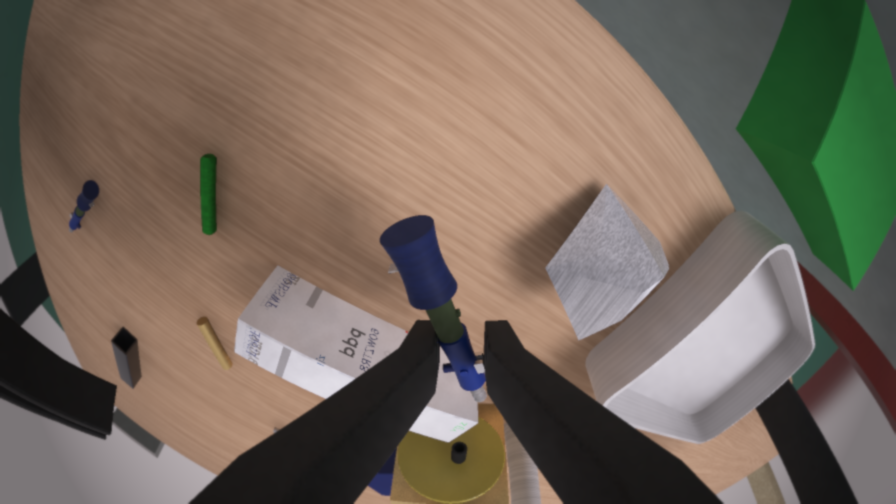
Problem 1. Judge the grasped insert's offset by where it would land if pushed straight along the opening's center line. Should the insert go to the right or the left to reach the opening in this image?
The left
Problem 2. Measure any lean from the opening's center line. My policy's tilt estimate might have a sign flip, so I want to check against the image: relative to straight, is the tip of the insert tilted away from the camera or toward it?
The tip is tilted away from the camera.
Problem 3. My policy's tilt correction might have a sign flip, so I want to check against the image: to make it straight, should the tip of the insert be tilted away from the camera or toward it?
The tip should be tilted toward the camera.
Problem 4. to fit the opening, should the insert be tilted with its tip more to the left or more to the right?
left
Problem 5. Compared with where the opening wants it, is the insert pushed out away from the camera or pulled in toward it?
Pulled in
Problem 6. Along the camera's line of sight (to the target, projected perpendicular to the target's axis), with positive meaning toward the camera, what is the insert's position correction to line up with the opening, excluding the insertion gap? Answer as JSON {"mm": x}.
{"mm": -3.7}
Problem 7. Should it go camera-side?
No.
